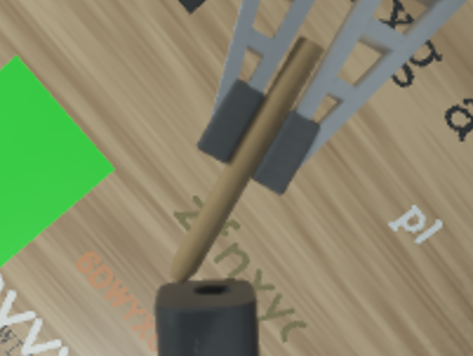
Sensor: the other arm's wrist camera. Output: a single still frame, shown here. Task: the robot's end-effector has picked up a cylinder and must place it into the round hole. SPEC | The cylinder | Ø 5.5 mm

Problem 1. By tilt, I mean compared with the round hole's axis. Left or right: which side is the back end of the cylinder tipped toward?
Right

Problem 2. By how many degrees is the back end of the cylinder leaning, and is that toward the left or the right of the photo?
33°, toward the right.

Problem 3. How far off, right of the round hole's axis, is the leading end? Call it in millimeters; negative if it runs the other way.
-7.1

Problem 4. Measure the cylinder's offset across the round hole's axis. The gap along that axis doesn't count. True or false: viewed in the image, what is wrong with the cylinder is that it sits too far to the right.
False

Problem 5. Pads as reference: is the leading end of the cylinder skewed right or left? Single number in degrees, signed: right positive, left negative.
0
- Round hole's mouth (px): x=213, y=289
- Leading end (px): x=176, y=279
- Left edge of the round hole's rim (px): x=194, y=290
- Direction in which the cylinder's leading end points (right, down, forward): [-0.49, 0.86, 0.14]
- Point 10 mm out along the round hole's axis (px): x=210, y=240
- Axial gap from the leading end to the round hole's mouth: 2.4 mm
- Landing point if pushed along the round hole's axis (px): x=177, y=291
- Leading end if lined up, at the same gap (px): x=212, y=277
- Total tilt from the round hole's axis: 33°
